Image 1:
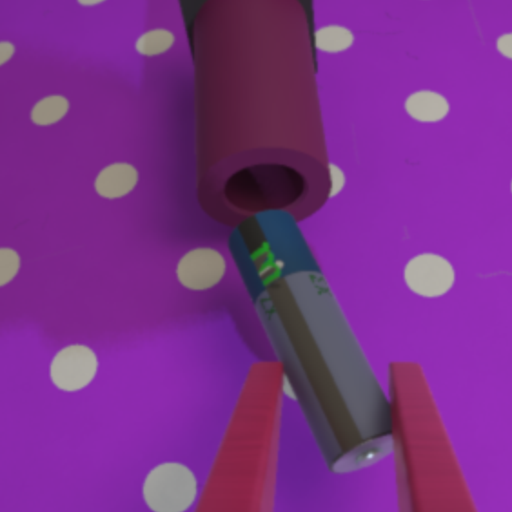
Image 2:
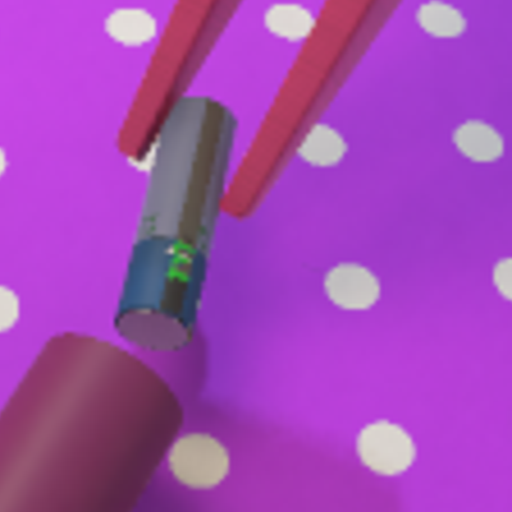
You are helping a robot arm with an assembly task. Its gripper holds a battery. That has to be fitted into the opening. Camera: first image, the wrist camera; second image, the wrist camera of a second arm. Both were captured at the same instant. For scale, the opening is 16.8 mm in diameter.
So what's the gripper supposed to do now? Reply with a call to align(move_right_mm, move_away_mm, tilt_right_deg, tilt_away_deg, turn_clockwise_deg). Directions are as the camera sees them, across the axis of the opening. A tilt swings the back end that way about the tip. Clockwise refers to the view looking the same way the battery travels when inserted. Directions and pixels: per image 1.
align(1.5, 2.7, -17, 2, 0)
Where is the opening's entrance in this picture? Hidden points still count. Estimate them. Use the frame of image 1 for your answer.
[264, 191]
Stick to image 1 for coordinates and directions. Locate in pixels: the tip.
[261, 232]
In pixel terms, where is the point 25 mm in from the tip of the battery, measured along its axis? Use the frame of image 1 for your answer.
[310, 335]
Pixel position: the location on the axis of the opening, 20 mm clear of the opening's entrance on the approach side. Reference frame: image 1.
[272, 271]
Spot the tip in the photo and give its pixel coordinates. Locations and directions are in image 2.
[152, 330]
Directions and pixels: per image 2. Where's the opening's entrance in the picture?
[112, 387]
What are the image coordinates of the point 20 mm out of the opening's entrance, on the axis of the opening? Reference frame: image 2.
[164, 304]
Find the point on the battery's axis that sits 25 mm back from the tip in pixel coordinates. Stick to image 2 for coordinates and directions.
[178, 219]
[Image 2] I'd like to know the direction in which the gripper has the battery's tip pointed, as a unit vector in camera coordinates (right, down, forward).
[-0.23, 0.91, -0.36]
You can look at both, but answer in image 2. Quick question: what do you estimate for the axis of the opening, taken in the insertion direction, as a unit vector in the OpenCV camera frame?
[-0.50, 0.80, -0.33]
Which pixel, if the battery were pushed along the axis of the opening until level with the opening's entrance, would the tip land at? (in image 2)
[119, 382]
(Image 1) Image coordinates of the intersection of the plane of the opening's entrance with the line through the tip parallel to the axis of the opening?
[256, 184]
